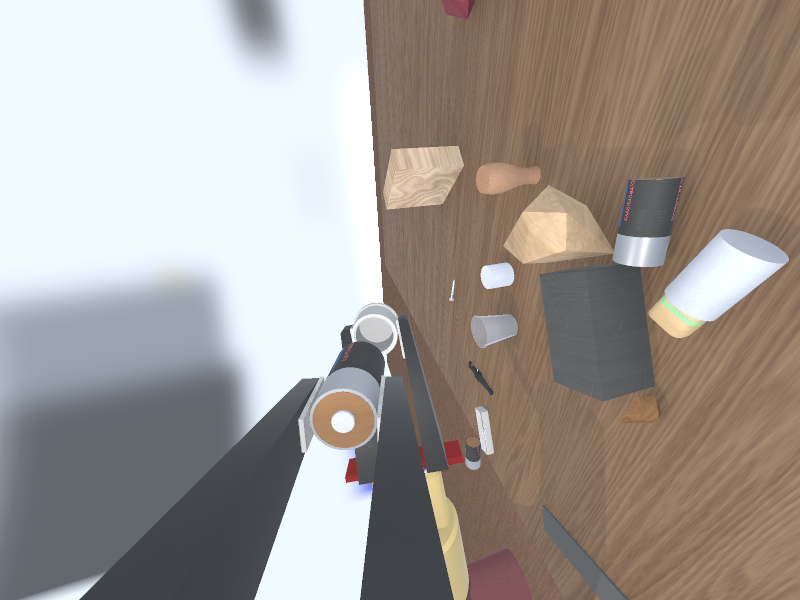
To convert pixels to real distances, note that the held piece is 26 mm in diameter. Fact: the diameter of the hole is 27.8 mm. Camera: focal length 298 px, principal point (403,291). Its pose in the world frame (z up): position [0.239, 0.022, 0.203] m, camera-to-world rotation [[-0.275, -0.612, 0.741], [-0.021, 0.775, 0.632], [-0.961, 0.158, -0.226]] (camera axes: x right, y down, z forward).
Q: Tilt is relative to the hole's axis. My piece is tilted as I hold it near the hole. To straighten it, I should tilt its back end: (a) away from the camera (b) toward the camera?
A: a
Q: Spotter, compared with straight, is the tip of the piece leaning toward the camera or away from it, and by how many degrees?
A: Away from the camera, 2°
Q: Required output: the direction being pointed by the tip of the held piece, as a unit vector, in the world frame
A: [0.85, 0.47, -0.24]
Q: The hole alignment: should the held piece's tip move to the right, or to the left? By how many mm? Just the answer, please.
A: right, 4.2 mm
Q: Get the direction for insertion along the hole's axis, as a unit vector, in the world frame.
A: [0.86, 0.44, -0.24]
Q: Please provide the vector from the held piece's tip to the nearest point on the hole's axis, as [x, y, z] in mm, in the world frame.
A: [-3.5, 5.9, -1.9]
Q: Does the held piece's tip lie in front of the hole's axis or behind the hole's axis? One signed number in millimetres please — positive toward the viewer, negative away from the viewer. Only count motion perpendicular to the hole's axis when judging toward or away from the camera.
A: 5.8
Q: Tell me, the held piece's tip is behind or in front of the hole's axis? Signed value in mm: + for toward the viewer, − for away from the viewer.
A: 5.8
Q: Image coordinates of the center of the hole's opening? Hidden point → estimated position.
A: (374,336)
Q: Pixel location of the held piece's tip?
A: (361,363)
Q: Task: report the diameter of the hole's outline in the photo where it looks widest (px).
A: 38 px
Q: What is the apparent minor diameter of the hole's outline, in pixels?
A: 35 px
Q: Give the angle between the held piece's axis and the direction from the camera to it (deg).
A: 25°
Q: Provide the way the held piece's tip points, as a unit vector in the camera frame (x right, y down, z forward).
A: [-0.01, -0.19, 0.98]
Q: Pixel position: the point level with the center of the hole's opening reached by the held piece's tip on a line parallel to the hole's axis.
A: (370,327)
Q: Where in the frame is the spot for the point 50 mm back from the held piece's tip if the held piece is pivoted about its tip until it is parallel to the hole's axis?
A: (344,424)
